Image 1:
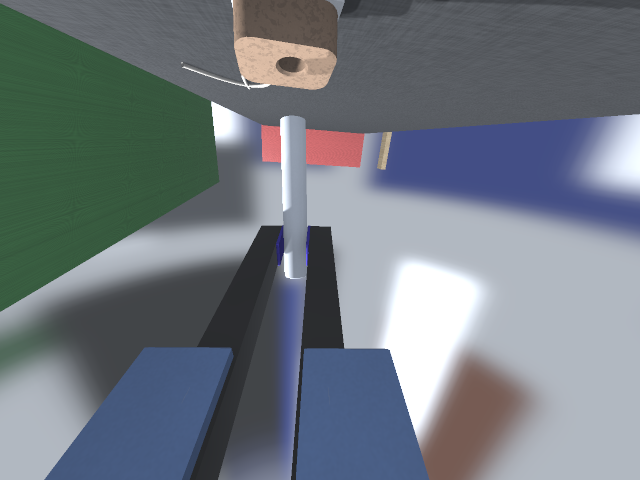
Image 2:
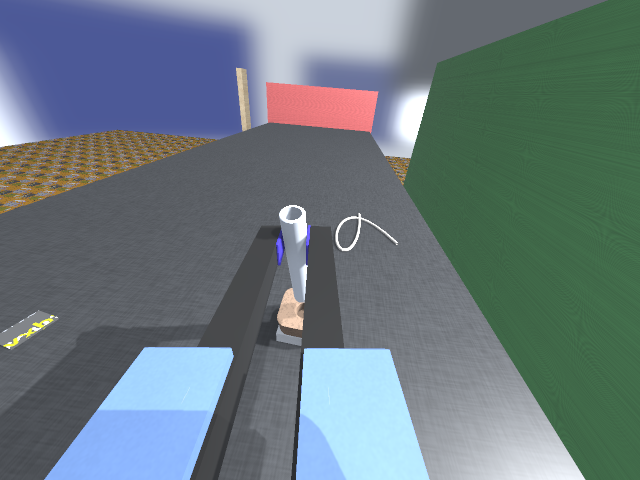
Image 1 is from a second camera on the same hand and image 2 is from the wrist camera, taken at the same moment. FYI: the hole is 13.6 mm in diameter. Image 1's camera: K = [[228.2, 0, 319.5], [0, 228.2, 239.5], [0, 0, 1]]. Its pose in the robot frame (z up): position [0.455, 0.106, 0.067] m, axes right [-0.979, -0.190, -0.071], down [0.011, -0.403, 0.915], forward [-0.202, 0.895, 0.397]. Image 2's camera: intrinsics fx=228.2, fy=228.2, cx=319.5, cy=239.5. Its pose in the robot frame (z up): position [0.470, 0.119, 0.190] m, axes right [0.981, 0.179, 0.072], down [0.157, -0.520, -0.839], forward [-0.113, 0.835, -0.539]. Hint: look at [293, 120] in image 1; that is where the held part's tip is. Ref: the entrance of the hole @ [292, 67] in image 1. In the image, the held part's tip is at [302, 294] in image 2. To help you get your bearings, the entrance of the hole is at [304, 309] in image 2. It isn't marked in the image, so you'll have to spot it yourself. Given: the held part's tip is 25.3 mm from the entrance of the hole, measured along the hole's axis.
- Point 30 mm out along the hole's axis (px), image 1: [292, 129]
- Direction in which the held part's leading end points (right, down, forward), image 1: [-0.01, -0.99, -0.13]
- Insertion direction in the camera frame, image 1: [0.02, -0.99, -0.13]
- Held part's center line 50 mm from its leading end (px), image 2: [297, 255]
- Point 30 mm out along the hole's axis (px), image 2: [302, 292]
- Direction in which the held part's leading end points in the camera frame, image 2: [0.00, 0.66, 0.75]
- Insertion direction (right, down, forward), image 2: [-0.02, 0.66, 0.75]
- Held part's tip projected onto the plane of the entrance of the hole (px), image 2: [303, 309]
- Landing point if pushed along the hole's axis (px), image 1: [293, 68]
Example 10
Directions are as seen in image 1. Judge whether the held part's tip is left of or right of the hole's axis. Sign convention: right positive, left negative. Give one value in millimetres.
0.5
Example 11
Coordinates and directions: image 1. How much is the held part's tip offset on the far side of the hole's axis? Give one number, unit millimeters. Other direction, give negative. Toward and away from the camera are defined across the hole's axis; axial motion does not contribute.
0.6
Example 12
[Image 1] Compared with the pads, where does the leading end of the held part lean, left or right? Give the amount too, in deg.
Left, 1°
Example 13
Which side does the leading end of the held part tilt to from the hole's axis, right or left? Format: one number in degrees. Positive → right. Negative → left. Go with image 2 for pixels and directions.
1
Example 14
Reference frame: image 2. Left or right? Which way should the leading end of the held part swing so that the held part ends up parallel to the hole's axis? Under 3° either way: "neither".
neither
